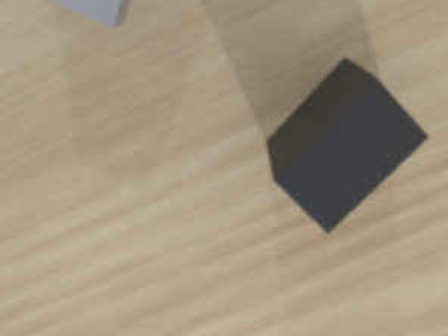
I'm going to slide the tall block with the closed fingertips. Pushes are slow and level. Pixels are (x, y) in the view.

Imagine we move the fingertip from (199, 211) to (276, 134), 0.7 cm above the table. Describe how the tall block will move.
It slides, and turns clockwise by about 10° (seen from above).
